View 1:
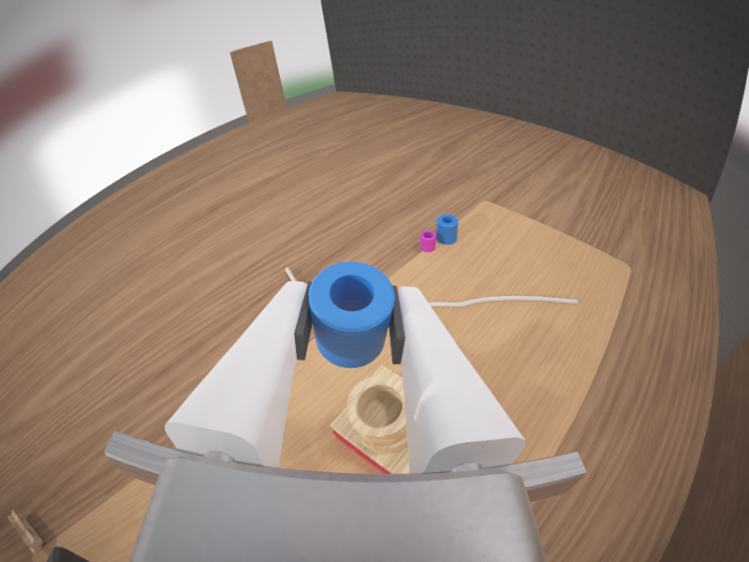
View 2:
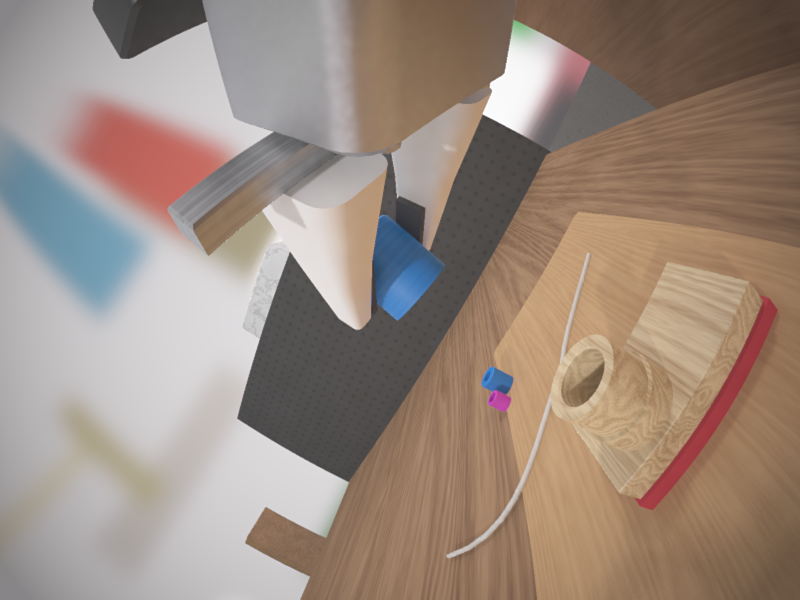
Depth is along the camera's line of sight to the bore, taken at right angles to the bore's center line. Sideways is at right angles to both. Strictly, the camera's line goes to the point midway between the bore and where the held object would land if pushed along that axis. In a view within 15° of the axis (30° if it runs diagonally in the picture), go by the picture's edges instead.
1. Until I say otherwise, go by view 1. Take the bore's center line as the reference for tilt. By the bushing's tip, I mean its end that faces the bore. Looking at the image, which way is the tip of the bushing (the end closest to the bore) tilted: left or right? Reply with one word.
left
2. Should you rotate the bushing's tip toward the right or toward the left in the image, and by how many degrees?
Toward the right, 11.0°
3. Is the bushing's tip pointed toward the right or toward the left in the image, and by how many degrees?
Toward the left, 11.0°
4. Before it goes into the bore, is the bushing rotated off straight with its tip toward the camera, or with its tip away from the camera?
It's rotated with its tip away from the camera.
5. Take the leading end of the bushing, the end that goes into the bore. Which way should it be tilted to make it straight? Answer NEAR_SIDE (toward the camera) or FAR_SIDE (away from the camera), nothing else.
NEAR_SIDE
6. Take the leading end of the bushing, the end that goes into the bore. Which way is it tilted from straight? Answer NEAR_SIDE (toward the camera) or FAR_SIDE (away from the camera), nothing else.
FAR_SIDE
